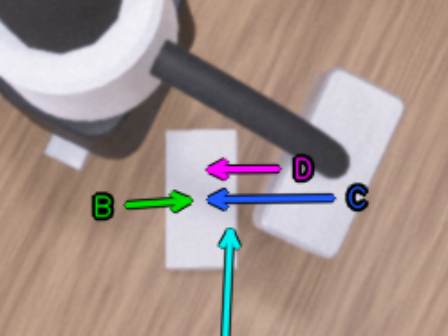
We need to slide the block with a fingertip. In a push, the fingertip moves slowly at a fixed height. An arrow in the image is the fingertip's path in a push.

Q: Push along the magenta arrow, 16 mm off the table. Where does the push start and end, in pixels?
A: From (277, 168) to (210, 169)

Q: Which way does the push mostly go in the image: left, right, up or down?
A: left

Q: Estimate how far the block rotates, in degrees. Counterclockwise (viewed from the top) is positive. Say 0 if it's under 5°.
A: 20
